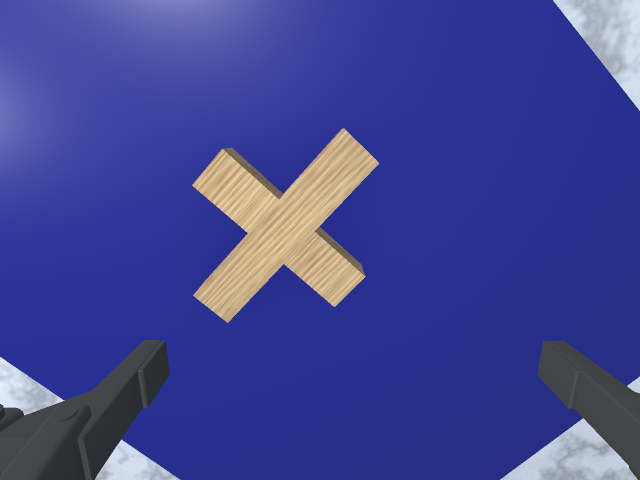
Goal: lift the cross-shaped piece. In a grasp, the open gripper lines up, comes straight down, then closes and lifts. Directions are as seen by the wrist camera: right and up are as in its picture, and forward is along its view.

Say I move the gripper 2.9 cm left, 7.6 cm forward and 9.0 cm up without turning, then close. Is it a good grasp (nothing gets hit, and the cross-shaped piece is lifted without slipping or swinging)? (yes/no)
no

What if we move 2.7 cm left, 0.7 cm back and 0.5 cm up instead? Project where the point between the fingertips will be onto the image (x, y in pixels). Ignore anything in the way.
(257, 347)
